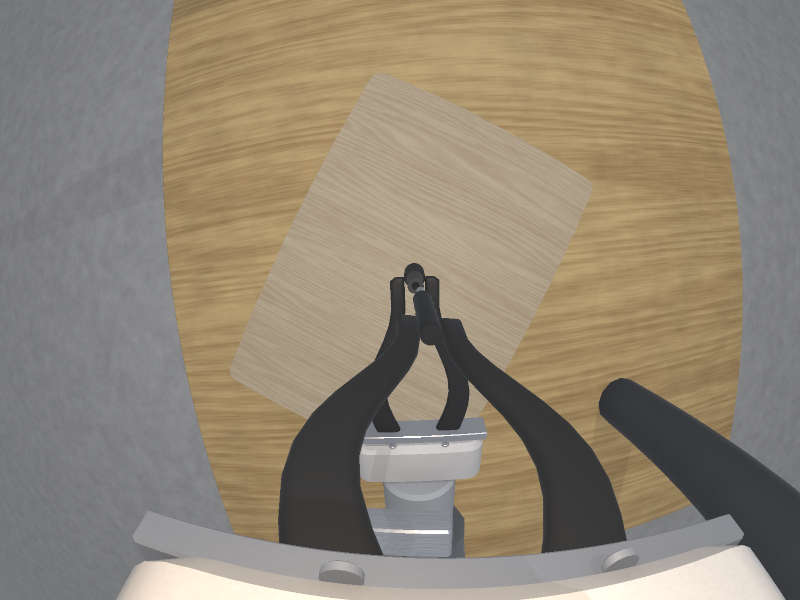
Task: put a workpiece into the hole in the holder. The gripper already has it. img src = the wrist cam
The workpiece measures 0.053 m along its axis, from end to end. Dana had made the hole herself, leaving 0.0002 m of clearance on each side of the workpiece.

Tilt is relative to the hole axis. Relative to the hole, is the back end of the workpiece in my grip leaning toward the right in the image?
Yes
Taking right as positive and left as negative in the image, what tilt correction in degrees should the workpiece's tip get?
2°
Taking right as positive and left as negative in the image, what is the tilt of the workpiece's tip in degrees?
-2°
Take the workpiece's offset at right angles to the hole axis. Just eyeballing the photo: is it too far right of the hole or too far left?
It's too far right.
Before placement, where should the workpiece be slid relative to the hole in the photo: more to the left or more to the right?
It should be slid more to the left.
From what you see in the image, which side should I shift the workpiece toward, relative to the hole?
The left
